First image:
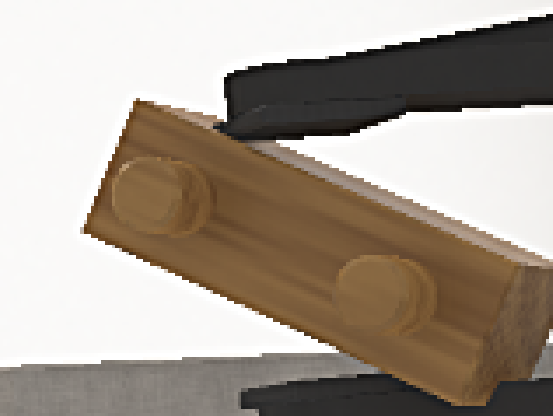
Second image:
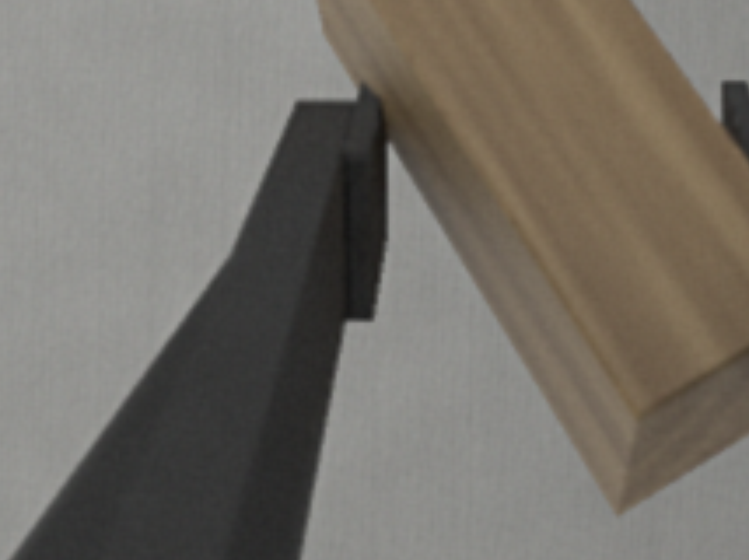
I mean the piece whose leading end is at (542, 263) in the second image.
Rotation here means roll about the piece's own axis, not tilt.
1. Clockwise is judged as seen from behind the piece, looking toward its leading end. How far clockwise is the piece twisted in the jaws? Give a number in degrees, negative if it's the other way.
-31
